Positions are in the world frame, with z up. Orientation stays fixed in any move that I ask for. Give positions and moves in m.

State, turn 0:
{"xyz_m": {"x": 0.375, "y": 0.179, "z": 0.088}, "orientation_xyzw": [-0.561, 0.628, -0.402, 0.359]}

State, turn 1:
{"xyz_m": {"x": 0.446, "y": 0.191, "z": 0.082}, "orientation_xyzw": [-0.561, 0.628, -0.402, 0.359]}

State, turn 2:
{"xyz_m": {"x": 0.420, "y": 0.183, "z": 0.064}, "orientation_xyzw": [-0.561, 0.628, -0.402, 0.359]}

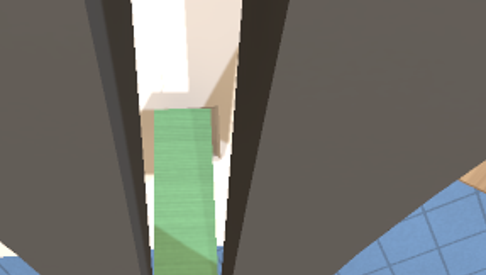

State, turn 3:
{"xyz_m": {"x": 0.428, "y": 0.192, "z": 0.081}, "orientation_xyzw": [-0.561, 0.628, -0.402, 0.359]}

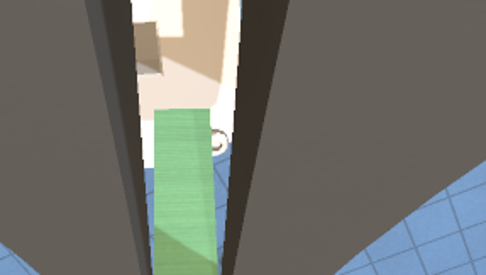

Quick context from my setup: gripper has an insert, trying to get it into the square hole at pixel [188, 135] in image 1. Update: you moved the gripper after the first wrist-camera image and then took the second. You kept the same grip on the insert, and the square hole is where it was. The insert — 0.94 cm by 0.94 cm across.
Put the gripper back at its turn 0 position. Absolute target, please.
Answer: {"x": 0.375, "y": 0.179, "z": 0.088}
